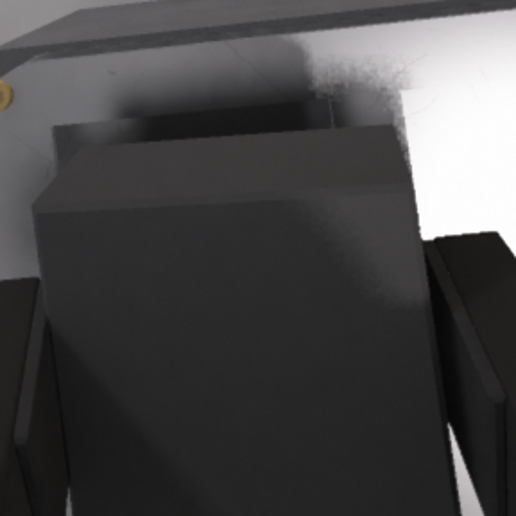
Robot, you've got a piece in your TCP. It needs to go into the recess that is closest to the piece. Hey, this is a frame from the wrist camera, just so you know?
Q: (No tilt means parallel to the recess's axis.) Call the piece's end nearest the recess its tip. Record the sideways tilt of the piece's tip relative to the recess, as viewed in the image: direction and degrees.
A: Right, 6°
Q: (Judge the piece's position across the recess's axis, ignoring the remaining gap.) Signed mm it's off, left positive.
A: -8.0 mm
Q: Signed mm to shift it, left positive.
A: 8.0 mm
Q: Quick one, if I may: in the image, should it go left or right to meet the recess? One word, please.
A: left
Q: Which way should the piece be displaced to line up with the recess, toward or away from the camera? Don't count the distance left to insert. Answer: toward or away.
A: away
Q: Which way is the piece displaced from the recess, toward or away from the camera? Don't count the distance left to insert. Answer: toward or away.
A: toward
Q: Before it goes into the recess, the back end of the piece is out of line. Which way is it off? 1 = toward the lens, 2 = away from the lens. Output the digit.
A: 2
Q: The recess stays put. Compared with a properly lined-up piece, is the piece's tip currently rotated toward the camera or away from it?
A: The tip is rotated 4° toward the camera.
